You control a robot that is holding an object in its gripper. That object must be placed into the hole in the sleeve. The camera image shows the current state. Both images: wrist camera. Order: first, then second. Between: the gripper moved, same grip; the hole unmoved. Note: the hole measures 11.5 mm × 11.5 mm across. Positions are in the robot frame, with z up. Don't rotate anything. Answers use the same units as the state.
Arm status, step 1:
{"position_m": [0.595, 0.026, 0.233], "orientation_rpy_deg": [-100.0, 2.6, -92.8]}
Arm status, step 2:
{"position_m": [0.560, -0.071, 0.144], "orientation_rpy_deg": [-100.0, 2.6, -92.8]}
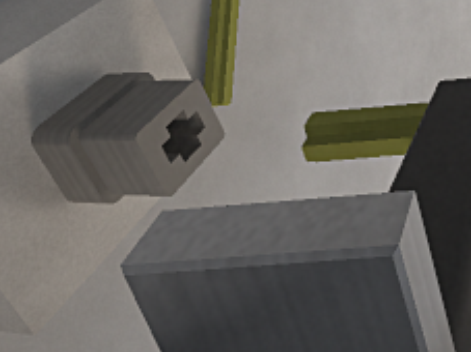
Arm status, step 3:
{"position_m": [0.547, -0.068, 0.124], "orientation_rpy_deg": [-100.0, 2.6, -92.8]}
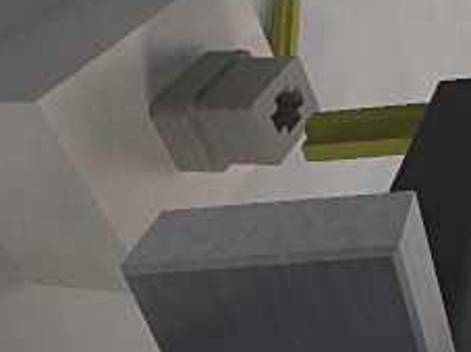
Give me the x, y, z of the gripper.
[0.547, -0.068, 0.124]

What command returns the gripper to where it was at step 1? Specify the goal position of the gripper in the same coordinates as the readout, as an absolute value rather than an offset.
[0.595, 0.026, 0.233]
